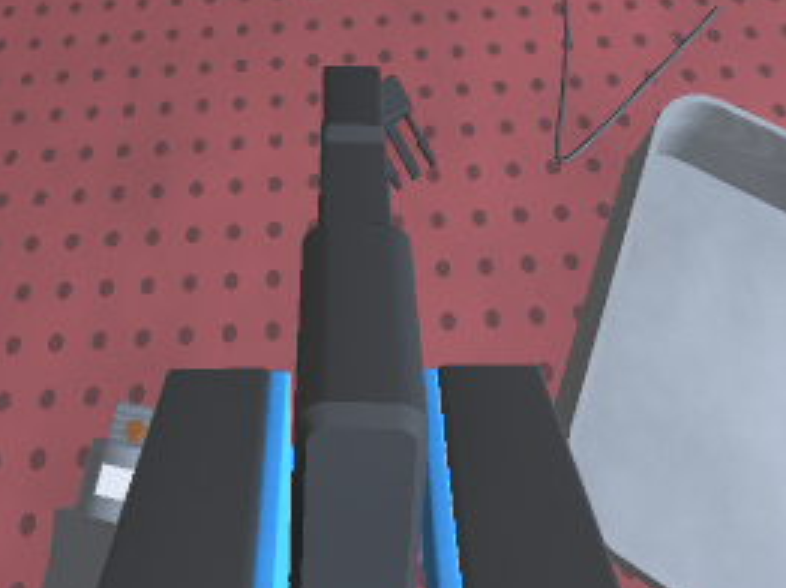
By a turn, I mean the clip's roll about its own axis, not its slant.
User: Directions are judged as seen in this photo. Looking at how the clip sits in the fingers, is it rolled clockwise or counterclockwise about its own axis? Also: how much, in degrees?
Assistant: clockwise, 3°
